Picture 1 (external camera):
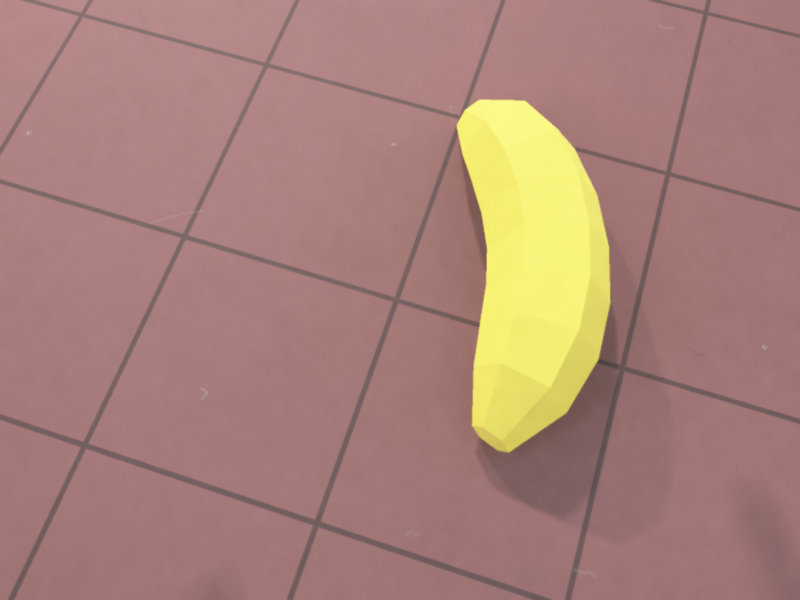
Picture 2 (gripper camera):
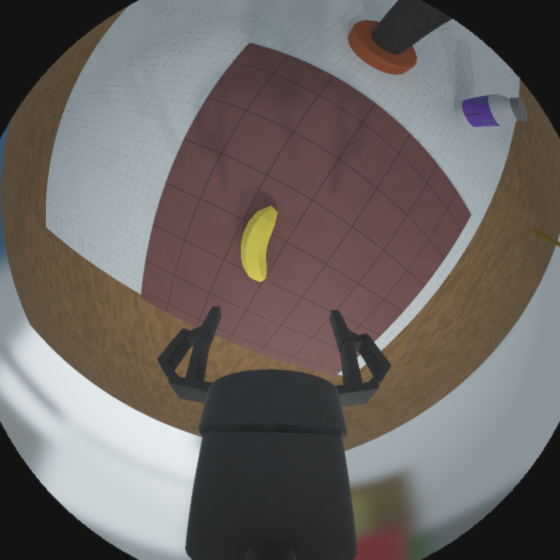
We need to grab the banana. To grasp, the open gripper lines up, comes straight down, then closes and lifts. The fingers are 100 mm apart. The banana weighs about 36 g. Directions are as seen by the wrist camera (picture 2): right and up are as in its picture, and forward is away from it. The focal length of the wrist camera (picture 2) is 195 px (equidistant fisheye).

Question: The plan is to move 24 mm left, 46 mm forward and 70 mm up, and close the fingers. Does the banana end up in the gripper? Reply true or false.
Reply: true
